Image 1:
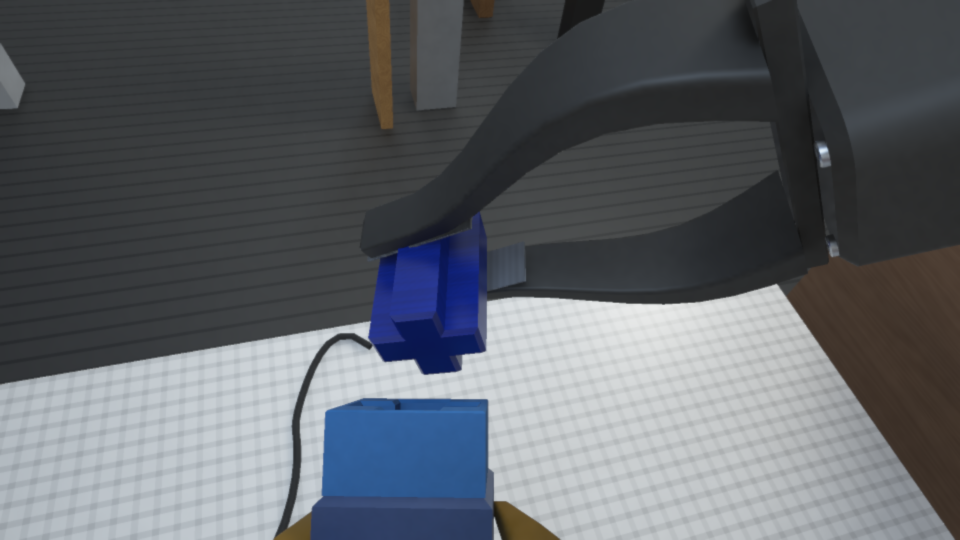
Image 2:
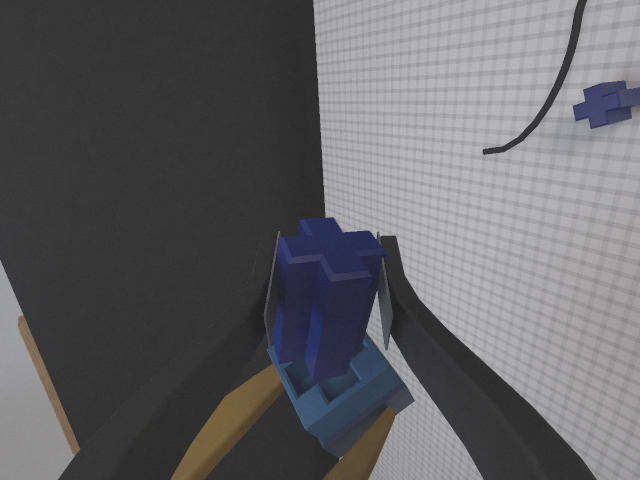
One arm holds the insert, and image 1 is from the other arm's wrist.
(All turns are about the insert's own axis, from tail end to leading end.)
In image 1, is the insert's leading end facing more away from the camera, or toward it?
toward

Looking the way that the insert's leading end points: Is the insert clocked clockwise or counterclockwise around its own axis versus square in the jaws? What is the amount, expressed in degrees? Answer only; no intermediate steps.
counterclockwise, 19°
